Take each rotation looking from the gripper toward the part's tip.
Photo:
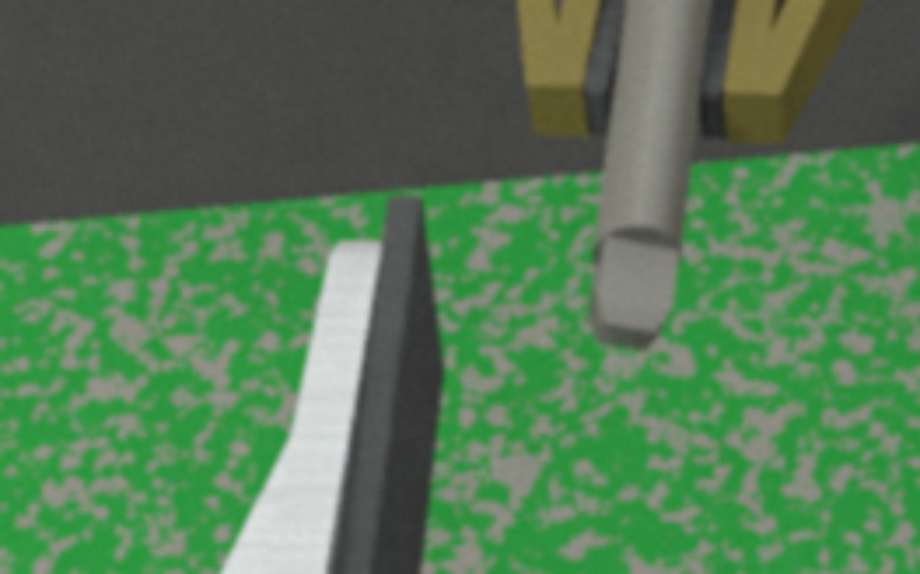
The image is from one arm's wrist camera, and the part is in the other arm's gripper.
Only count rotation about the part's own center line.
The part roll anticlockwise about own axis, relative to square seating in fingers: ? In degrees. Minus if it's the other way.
17
